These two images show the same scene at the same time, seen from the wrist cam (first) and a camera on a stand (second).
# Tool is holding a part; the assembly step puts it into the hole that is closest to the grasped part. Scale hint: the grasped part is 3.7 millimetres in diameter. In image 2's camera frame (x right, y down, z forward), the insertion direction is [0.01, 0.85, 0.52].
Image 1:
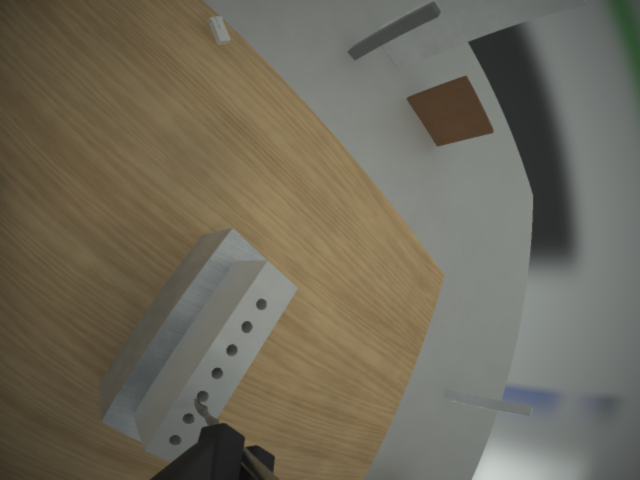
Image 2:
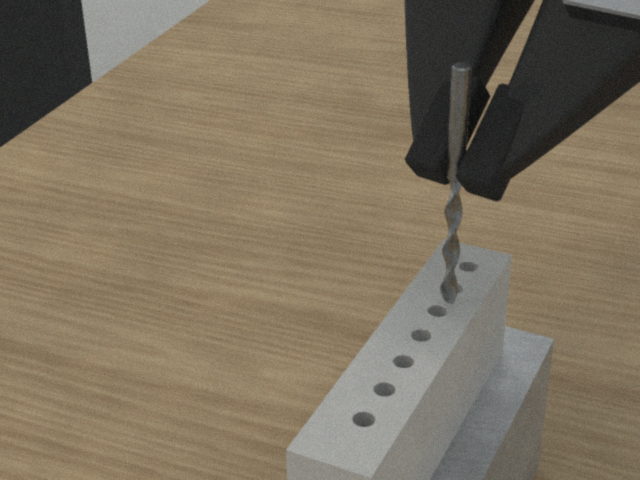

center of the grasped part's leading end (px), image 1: (197, 403)
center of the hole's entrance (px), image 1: (202, 396)
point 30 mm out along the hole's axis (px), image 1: (242, 439)
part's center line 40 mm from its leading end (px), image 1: (257, 469)
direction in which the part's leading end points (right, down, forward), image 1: [-0.64, 0.06, 0.76]
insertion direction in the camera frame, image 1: [-0.64, 0.06, 0.76]
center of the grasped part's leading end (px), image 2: (448, 299)
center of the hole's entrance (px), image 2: (437, 310)
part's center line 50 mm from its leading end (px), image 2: (461, 81)
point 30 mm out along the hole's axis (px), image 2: (444, 186)
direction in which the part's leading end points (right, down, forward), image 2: [0.01, 0.85, 0.52]
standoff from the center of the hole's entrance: 1.7 mm
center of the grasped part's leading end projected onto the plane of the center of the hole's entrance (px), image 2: (447, 305)
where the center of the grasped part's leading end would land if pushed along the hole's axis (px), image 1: (195, 401)
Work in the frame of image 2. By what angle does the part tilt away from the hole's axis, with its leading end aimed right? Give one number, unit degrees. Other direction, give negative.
0
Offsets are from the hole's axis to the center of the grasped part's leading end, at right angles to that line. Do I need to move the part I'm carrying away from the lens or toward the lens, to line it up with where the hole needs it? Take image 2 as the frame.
I need to move it toward the lens.
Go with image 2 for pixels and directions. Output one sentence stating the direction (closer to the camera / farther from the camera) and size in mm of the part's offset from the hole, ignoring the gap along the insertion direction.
The part is 2.0 mm farther from the camera.
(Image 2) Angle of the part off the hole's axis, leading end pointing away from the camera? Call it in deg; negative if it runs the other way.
0
